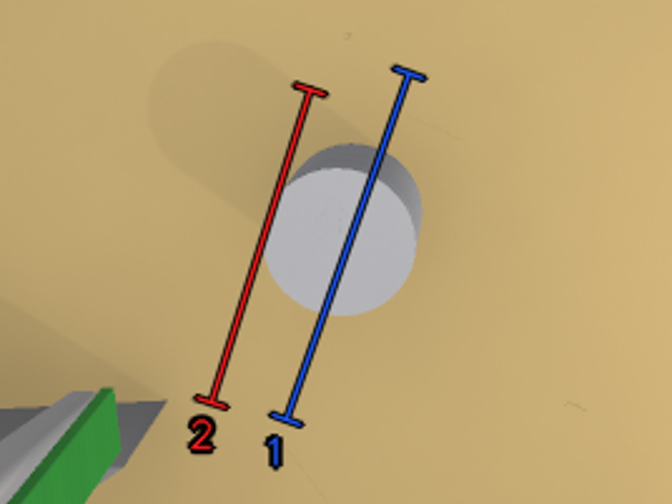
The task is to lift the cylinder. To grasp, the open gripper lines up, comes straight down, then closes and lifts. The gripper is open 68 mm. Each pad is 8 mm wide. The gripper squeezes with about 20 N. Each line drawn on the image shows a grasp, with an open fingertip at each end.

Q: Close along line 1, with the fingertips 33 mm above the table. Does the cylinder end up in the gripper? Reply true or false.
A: false
